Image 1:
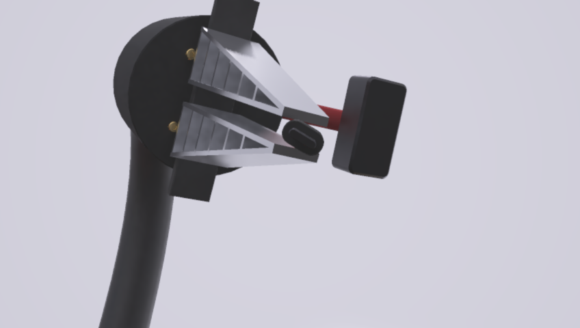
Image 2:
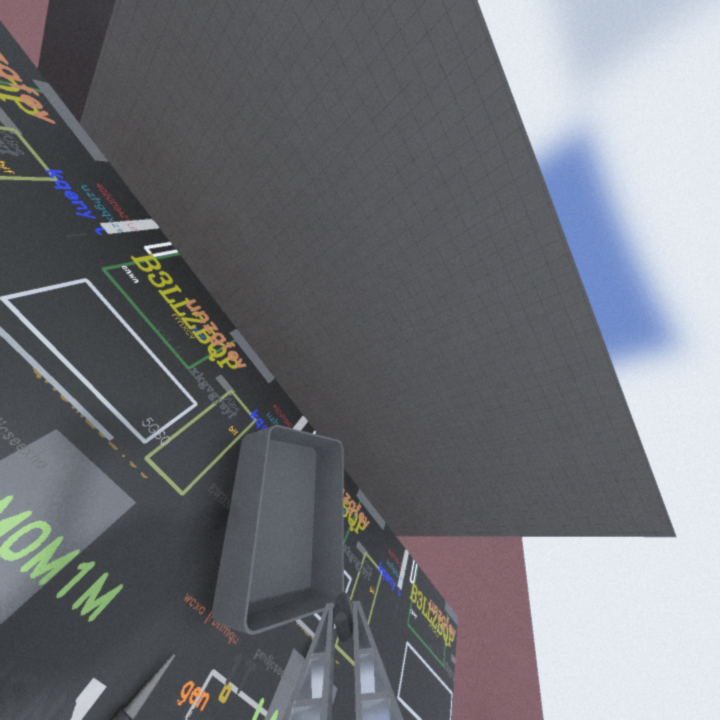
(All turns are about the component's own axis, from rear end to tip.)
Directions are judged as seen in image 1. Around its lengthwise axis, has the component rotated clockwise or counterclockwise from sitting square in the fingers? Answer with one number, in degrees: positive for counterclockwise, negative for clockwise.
-16.3
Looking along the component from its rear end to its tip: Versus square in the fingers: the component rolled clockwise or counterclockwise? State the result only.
counterclockwise
